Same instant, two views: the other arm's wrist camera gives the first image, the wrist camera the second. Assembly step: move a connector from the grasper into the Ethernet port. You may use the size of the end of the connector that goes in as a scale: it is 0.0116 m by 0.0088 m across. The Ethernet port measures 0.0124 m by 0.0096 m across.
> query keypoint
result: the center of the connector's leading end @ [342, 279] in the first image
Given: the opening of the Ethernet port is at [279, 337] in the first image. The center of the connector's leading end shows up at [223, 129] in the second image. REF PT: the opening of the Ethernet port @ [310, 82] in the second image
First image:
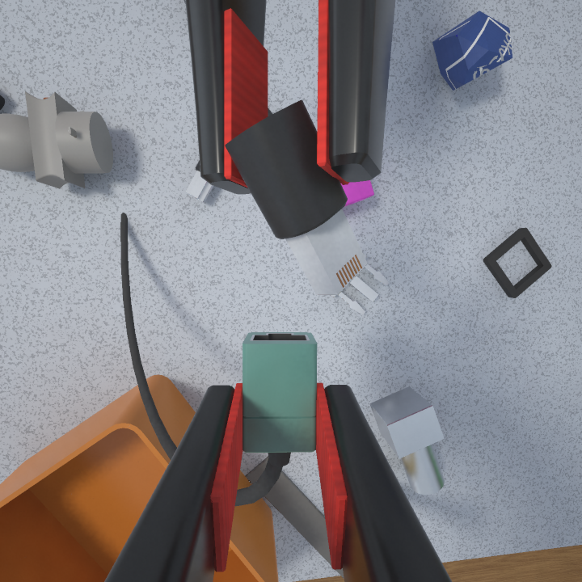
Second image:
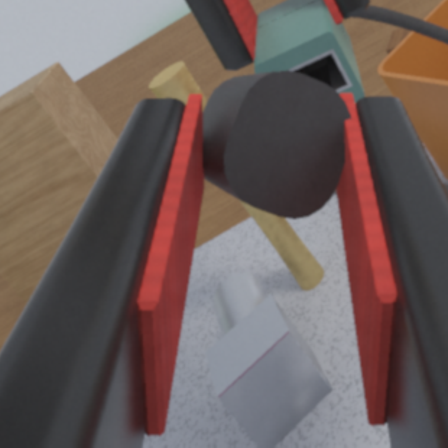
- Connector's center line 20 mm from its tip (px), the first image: [300, 197]
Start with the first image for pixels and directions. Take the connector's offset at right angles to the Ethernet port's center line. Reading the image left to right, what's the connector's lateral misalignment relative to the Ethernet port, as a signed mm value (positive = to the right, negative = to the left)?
+14 mm
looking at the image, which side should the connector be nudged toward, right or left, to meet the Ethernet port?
left
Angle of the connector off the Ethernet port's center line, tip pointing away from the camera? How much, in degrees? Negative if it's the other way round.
23.0
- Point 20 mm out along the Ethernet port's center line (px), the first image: [280, 253]
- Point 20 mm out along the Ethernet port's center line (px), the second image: [317, 147]
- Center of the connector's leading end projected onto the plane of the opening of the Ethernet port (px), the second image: [228, 85]
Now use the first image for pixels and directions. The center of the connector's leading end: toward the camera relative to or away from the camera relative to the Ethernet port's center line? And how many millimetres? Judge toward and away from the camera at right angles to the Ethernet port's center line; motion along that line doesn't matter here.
5 mm toward
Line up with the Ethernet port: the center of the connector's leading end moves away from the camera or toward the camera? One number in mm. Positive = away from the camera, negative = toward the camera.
5
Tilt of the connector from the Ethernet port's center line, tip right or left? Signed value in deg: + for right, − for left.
27.0
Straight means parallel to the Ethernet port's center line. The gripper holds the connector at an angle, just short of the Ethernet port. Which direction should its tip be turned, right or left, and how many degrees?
Left, 27.0 degrees
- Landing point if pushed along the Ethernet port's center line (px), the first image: [341, 342]
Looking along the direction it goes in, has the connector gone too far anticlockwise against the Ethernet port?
Yes
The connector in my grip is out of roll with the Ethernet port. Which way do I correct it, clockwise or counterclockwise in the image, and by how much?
Clockwise, by 37.0°.
